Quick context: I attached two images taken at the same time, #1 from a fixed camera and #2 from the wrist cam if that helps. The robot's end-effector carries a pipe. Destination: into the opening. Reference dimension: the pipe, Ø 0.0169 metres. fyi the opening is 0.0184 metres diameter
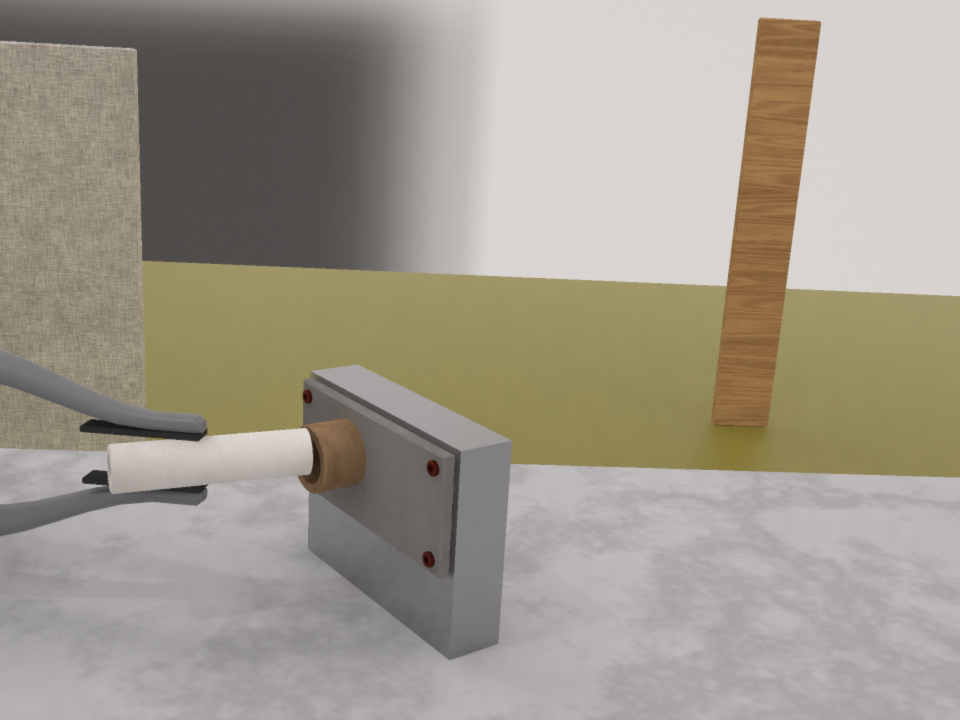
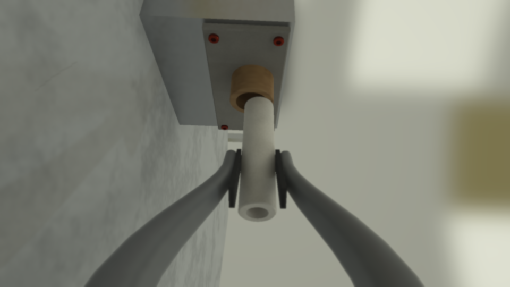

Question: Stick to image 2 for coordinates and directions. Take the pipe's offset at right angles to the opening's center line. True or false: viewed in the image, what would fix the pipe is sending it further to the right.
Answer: False
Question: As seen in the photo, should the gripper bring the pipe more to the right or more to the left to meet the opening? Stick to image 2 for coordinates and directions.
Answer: It should bring it more to the left.
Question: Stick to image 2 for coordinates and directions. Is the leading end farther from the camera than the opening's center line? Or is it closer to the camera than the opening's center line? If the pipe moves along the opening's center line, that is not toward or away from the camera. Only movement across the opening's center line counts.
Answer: farther
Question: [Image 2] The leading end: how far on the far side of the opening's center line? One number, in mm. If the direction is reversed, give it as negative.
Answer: 3
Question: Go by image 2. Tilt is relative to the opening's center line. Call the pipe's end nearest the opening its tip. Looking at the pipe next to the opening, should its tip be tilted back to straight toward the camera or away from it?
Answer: Its tip should be tilted back toward the camera.
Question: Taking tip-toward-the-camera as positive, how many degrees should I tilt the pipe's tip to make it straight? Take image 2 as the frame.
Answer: 14 degrees
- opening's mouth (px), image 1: (308, 459)
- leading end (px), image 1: (306, 451)
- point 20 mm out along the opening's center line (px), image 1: (258, 469)
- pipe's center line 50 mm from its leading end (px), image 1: (165, 464)
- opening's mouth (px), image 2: (251, 102)
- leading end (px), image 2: (259, 108)
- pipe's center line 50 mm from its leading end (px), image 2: (257, 178)
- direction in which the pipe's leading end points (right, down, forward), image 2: [0.01, -0.75, 0.67]
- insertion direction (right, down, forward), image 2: [0.02, -0.88, 0.47]
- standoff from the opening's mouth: 2 mm
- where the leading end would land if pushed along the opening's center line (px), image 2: (259, 105)
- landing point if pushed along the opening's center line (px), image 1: (311, 450)
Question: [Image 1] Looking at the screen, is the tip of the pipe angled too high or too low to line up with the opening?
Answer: Too low
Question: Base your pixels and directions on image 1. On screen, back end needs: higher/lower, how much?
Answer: Lower, 5°
